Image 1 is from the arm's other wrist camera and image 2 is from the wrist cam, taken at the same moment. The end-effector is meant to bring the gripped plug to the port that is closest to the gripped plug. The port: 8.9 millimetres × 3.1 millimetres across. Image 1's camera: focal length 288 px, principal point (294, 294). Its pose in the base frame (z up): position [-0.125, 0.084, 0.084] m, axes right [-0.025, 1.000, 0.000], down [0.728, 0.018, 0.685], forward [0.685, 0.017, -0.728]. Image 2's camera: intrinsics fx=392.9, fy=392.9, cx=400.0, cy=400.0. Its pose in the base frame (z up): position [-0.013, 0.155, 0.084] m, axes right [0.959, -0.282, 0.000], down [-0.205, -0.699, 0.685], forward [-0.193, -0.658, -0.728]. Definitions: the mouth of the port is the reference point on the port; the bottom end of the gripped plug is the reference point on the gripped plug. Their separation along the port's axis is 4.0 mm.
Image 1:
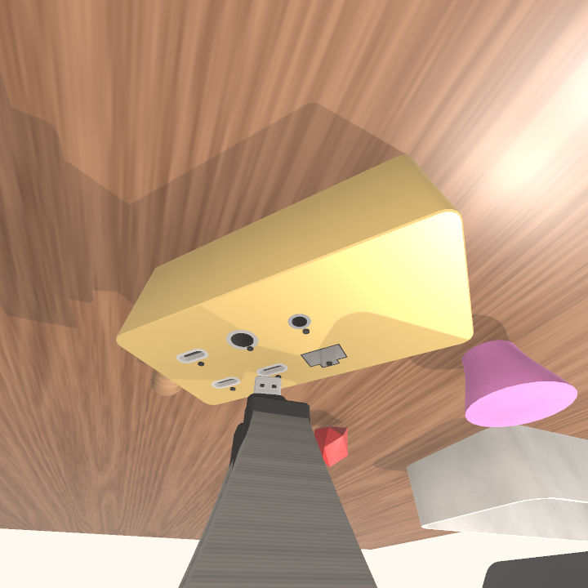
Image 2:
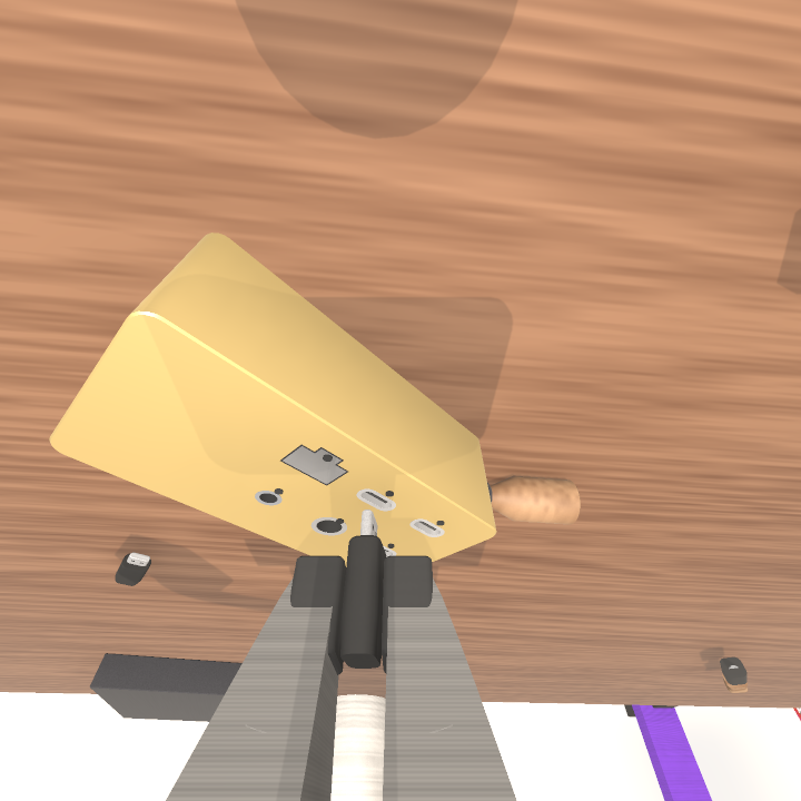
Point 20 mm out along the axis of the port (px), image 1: (268, 433)
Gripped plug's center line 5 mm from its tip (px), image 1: (267, 393)
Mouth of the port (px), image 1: (272, 370)
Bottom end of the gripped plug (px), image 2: (370, 518)
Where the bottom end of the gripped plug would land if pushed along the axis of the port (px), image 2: (371, 503)
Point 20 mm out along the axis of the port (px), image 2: (372, 586)
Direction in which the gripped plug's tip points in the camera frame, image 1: [0.00, -0.69, 0.73]

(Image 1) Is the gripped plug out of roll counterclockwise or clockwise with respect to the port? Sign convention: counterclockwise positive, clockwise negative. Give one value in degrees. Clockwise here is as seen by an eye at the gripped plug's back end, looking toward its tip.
-36

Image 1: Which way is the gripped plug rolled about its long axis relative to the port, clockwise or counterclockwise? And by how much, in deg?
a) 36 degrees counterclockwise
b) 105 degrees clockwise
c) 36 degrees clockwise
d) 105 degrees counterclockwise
c
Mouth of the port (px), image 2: (376, 500)
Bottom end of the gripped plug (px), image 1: (268, 378)

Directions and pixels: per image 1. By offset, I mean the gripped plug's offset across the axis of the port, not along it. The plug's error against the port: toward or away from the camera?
Toward

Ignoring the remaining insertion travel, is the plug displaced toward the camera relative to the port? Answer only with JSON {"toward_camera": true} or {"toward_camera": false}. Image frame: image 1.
{"toward_camera": true}
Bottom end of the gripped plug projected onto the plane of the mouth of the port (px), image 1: (269, 367)
